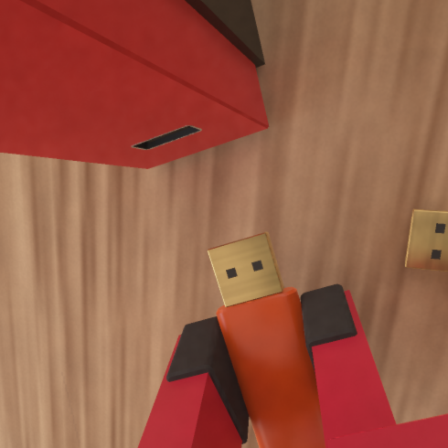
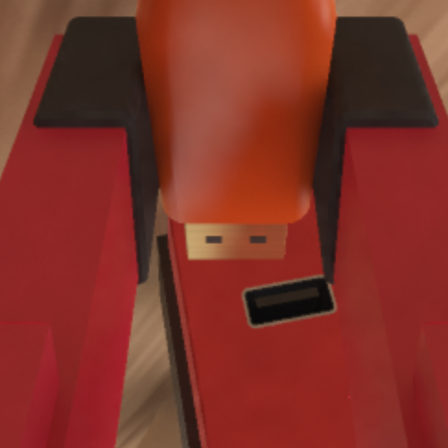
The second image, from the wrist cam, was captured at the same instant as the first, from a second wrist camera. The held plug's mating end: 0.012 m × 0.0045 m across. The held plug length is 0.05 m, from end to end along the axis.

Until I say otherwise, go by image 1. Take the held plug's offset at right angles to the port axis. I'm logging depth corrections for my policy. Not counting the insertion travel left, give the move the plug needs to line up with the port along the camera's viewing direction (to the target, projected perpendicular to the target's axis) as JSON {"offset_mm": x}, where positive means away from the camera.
{"offset_mm": 3.8}
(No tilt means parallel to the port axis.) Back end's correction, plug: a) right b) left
b
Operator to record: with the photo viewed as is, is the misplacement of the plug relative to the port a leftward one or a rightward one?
Rightward
